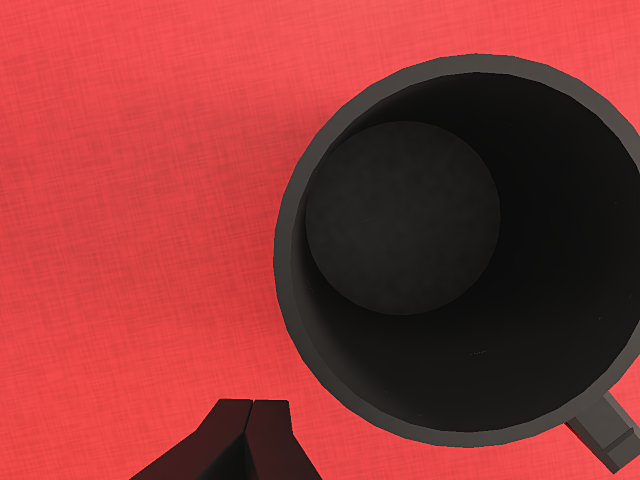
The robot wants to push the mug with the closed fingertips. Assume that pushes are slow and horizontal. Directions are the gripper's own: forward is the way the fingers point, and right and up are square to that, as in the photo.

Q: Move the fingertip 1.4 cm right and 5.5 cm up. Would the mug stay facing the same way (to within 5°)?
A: No
